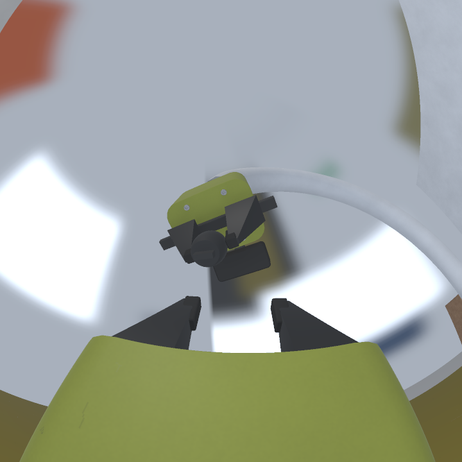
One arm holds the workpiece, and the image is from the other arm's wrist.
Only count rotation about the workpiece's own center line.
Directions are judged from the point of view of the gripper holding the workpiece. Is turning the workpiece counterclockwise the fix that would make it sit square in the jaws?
No
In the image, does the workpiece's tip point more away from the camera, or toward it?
Toward
